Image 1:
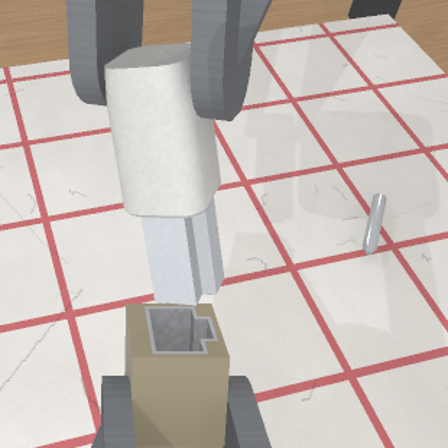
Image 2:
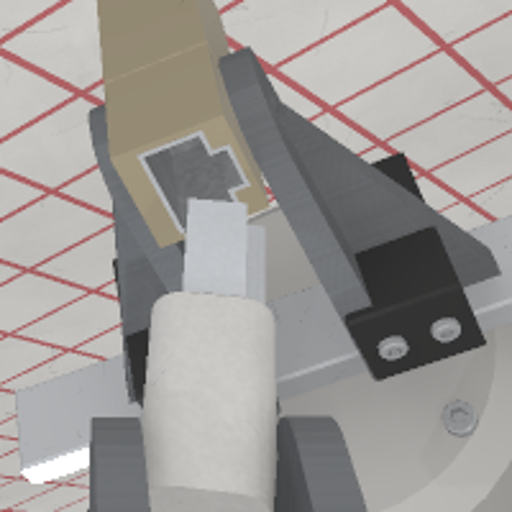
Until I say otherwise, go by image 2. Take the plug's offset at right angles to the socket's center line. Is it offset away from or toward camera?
Away
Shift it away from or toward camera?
Toward
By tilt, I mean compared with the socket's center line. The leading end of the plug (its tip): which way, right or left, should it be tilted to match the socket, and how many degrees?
Left, 9°
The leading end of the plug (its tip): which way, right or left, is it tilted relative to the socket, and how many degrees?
Right, 9°
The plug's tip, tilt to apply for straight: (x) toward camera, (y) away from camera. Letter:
y
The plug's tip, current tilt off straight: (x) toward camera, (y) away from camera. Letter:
x
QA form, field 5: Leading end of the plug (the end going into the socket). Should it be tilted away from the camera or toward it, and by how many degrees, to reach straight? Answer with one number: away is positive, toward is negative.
3°
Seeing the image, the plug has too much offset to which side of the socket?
The right
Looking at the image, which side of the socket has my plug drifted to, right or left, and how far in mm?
Right, 2 mm
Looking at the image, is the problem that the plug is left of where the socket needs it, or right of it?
It's right of it.
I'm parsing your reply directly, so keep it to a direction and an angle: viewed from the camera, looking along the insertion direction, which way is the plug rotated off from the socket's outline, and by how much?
clockwise 25°
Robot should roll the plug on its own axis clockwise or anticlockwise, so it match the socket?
anticlockwise
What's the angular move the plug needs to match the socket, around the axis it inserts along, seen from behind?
25 degrees counterclockwise
